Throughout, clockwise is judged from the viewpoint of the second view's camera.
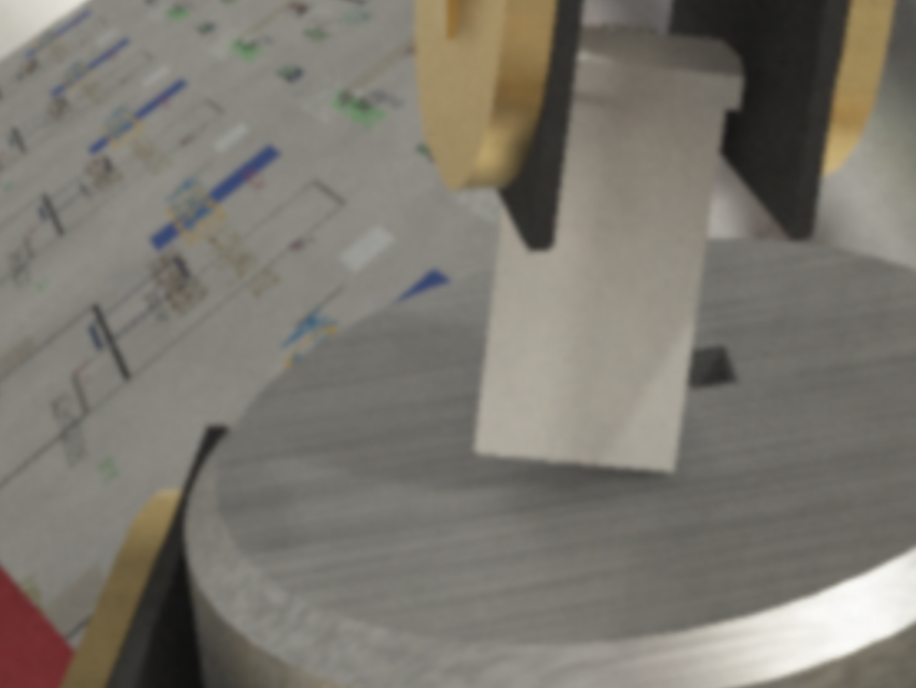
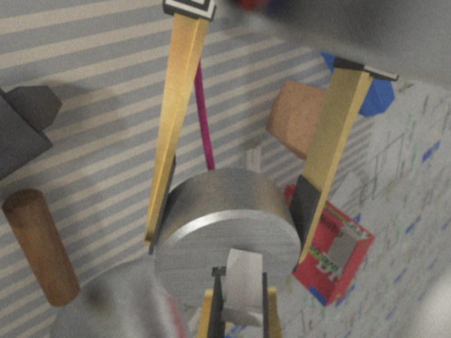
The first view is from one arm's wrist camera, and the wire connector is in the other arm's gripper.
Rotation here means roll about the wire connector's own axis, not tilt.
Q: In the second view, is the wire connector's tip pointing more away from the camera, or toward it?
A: Away
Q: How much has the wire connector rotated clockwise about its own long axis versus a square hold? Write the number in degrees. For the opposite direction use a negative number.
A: 18
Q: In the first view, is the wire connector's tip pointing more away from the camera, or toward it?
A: Away
